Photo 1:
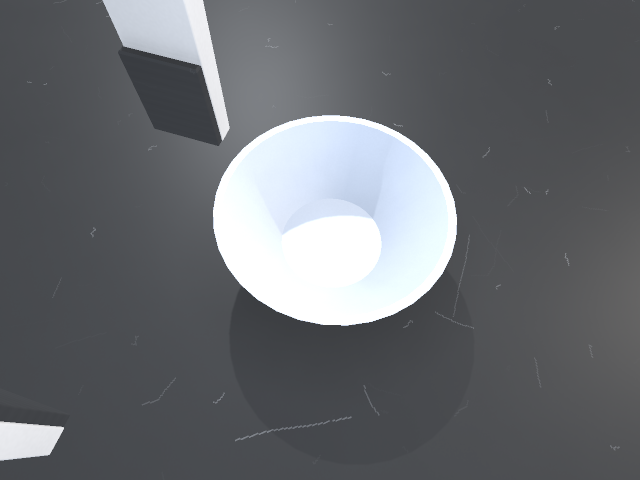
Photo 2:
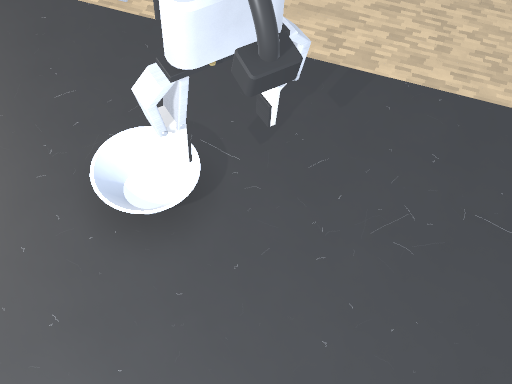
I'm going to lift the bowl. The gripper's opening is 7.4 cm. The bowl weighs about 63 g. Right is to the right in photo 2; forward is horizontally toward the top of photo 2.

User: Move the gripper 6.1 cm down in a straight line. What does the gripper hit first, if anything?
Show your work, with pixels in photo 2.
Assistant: Path of the gripper's tip: [224, 136] to [225, 178]
Height above the table: 8.8 cm to 2.7 cm
After 5.4 cm, a finger hits the bowl at [189, 193].
Answer: The bowl
